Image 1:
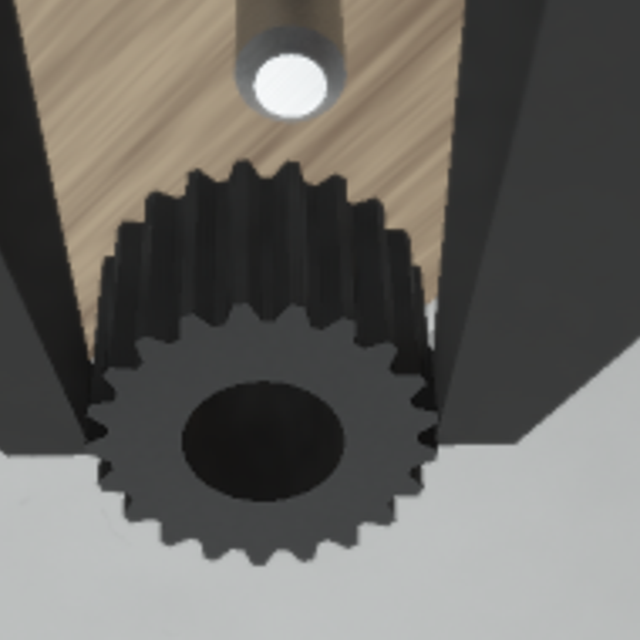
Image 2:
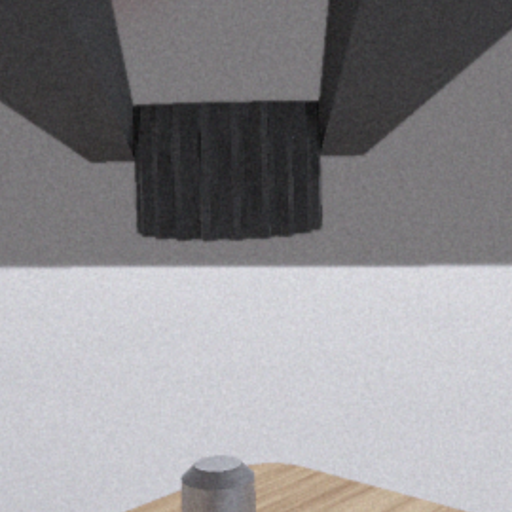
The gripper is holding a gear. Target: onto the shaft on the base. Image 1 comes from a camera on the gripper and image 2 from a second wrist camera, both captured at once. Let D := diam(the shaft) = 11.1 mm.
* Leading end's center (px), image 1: [262, 295]
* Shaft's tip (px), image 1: [290, 86]
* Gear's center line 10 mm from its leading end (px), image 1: [263, 372]
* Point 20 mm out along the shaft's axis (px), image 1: [293, 207]
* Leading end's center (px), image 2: [230, 229]
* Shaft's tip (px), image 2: [217, 463]
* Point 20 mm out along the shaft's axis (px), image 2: [214, 329]
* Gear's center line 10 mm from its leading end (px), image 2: [228, 160]
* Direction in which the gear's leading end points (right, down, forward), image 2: [0.02, 1.00, 0.06]
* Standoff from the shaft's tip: 34.9 mm
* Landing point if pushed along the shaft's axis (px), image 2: [235, 466]
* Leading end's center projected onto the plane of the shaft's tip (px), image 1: [262, 69]
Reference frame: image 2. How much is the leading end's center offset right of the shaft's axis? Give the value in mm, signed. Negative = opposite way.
2.7
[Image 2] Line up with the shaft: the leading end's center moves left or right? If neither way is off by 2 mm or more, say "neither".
Left
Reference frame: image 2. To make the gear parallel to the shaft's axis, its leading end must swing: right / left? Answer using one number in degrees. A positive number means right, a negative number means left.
0
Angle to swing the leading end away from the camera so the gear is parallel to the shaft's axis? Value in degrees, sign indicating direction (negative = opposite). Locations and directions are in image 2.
-1
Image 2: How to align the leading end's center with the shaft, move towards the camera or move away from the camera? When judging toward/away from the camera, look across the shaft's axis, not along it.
Away
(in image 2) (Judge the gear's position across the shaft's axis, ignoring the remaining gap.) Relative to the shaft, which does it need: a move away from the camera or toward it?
away
